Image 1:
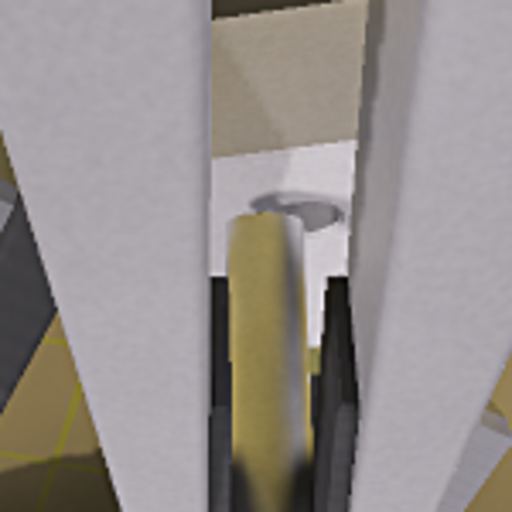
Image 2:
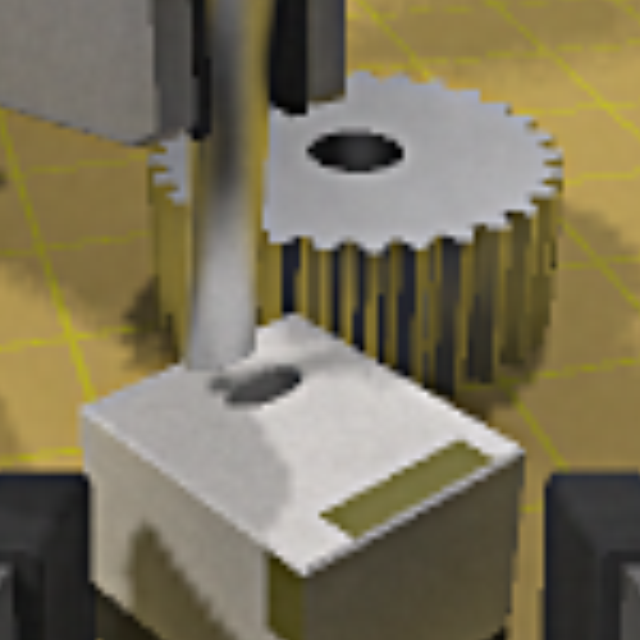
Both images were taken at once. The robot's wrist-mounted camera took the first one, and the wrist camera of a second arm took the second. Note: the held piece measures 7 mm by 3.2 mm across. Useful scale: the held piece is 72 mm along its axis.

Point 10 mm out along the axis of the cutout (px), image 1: (301, 302)
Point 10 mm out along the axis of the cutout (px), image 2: (264, 286)
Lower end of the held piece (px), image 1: (264, 222)
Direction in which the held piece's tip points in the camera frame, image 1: [0.02, -0.89, 0.46]
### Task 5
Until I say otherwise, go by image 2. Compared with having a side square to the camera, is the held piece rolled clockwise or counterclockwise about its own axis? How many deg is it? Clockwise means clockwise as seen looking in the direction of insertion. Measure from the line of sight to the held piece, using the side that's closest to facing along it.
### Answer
Unclear from this view: somewhere between 2° counterclockwise and 36° counterclockwise. I'd look again from closer, or from another side.
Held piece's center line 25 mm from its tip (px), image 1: (269, 460)
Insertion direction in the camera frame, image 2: [-0.01, 0.86, 0.52]
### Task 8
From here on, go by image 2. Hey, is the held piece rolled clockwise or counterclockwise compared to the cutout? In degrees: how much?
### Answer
Clockwise, 9°
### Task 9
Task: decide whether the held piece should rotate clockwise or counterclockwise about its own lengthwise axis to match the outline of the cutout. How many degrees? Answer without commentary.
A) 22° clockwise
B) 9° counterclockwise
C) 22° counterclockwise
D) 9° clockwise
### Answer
B
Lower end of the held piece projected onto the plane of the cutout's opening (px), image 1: (264, 202)
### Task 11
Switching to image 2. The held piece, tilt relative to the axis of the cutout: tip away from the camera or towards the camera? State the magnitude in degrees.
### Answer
Away, 5°
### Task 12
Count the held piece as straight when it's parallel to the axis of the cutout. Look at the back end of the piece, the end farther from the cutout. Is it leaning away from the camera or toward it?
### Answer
Toward it
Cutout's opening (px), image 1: (298, 221)
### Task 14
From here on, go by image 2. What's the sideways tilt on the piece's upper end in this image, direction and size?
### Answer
Right, 3°
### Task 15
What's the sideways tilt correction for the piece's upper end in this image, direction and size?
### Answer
Left, 3°
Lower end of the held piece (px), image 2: (218, 359)
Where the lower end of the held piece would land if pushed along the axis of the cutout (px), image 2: (219, 383)
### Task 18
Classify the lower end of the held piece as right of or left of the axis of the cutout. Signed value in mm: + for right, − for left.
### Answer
-3.9
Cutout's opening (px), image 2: (264, 386)
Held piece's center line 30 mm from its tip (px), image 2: (234, 48)
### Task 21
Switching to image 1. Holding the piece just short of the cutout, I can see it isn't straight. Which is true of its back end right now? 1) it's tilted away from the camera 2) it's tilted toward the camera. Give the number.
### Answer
1
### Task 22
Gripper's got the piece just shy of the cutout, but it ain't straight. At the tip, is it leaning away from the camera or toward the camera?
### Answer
Toward
